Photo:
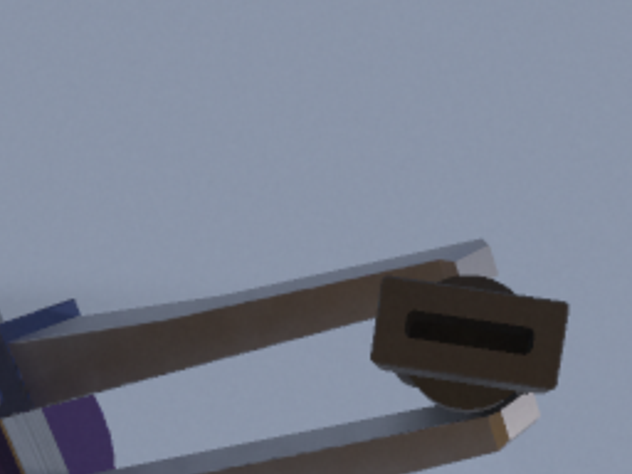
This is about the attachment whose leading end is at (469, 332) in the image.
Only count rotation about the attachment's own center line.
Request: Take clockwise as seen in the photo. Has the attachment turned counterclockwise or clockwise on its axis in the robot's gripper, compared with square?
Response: clockwise
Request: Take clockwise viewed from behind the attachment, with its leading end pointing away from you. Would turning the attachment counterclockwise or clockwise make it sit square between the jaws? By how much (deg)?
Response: clockwise, 27 degrees
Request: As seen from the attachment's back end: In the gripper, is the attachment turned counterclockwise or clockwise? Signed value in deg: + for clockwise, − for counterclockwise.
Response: -27
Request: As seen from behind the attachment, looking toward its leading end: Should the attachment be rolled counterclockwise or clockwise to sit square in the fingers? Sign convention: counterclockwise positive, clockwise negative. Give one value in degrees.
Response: -27
